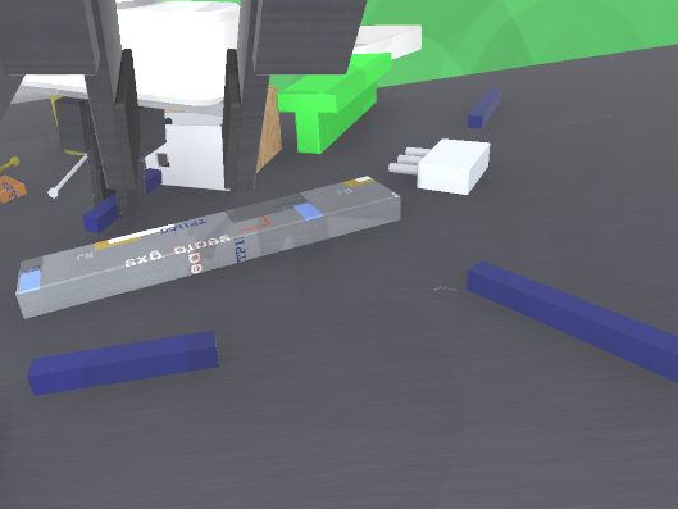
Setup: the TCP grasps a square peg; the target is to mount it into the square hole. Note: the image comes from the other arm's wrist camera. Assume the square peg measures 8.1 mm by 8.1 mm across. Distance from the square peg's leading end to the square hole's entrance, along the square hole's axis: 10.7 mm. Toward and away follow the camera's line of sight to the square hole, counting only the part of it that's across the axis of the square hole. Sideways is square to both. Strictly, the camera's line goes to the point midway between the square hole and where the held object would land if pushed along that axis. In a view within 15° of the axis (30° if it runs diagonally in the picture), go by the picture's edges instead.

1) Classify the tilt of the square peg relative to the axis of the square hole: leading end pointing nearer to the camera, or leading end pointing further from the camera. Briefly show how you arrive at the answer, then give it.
If it were straight, the square peg would be seen about 43° from end-on
It's seen about 40° from end-on
Its rear end leans 43 - 40 = 3° nearer to the camera, so its leading end points further from the camera
Final answer: further
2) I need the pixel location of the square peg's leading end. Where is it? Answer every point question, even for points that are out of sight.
x=155, y=175
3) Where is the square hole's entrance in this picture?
x=162, y=160
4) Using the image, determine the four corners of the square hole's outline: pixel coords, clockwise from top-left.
x=154, y=153, x=167, y=153, x=170, y=168, x=157, y=167
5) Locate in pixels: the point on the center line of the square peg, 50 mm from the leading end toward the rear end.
x=103, y=215
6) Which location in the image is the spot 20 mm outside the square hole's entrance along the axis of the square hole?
x=142, y=174
